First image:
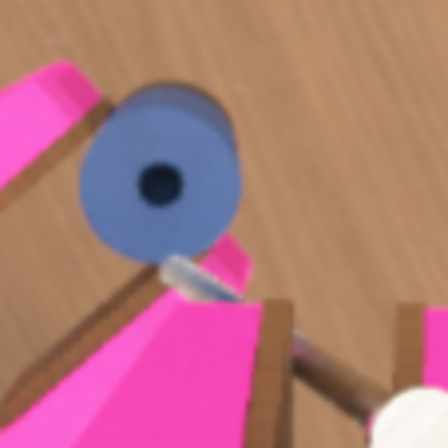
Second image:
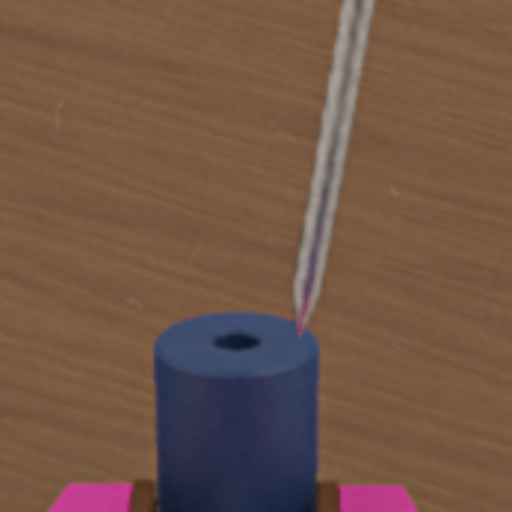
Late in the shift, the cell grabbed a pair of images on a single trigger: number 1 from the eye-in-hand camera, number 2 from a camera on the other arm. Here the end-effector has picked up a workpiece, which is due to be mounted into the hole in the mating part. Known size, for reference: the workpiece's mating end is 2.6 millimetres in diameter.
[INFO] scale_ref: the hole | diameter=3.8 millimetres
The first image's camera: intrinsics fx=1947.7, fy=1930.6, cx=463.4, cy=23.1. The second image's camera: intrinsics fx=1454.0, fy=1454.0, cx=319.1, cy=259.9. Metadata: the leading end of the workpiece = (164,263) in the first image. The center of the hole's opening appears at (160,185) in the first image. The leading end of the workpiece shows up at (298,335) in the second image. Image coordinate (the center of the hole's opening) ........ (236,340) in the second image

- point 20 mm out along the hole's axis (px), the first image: (153,215)
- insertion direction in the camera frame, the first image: [-0.13, -0.03, 0.99]
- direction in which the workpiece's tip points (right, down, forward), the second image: [-0.18, 0.97, 0.14]
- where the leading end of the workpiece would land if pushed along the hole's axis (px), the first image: (165,259)
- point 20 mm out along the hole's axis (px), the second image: (235,100)
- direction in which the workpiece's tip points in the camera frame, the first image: [-0.36, -0.04, 0.93]
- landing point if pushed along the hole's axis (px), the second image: (298,358)
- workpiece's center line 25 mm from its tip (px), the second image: (355,19)
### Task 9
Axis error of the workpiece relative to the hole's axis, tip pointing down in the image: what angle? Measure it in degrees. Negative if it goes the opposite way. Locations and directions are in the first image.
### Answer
-1
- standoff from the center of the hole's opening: 2.0 mm
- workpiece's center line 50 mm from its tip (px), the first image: (352,393)
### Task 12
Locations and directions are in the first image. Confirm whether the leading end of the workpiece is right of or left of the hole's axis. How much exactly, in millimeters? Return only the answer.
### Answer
right, 0.4 mm
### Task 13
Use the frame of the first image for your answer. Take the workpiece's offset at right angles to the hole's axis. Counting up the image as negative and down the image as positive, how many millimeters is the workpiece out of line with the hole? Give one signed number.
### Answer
+6.3 mm
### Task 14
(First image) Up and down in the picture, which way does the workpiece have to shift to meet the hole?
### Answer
Up
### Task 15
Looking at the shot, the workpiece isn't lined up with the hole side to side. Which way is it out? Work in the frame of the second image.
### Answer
Right
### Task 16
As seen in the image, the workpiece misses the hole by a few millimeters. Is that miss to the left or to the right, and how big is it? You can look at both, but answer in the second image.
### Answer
To the right, 4.9 mm
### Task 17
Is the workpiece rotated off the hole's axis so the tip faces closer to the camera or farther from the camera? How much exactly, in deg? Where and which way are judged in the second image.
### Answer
closer, 10 degrees
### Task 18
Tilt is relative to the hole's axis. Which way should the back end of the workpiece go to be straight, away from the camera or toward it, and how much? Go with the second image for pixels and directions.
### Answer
Toward the camera, 10 degrees.
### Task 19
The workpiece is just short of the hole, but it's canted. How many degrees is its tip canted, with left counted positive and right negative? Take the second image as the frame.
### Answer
+10°
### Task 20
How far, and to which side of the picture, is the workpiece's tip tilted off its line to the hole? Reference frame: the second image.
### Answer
10° to the left
